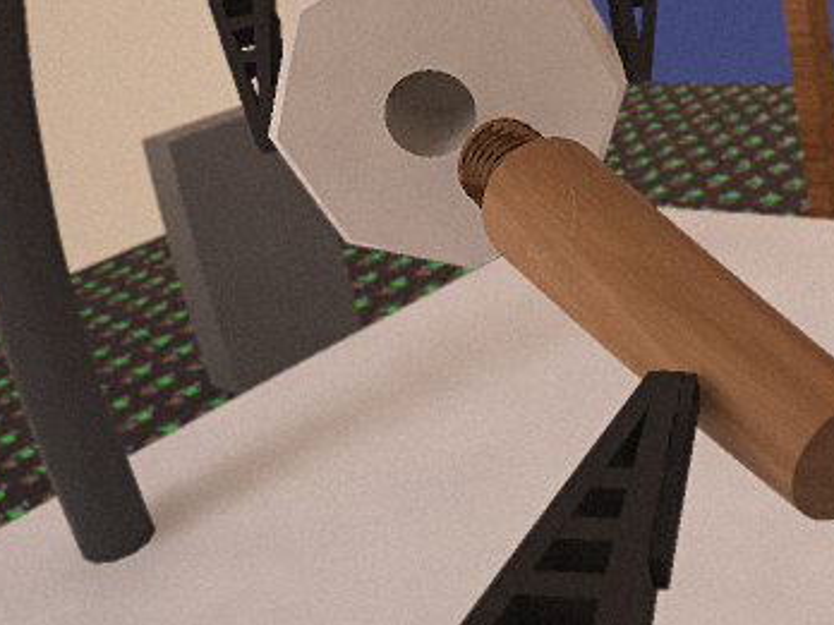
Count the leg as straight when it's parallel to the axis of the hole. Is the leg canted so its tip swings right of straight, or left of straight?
Left
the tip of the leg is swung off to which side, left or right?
left
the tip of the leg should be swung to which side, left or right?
right
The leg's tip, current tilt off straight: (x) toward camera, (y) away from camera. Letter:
y
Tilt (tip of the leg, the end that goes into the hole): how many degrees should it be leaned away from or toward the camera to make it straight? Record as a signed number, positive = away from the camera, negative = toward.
-5.8°
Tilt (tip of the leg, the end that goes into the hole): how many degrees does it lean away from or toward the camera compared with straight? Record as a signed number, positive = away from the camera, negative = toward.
5.8°
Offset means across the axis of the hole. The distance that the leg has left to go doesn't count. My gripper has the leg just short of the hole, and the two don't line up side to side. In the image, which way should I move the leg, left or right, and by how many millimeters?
Left, 12.3 mm
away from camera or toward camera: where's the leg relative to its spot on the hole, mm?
away from camera, 3.7 mm
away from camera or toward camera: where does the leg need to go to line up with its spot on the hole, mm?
toward camera, 3.7 mm
